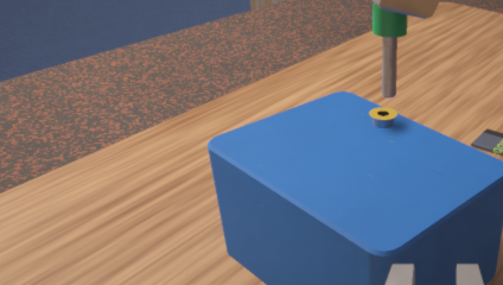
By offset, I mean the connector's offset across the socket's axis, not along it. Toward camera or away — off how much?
41.1 mm toward the camera.
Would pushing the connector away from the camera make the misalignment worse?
No
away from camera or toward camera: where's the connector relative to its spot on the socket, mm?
toward camera, 41.1 mm
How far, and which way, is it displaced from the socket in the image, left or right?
1.8 mm right
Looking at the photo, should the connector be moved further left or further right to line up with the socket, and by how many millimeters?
Further left, 1.8 mm
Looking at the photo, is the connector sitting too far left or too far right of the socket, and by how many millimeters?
Too far right, 1.8 mm
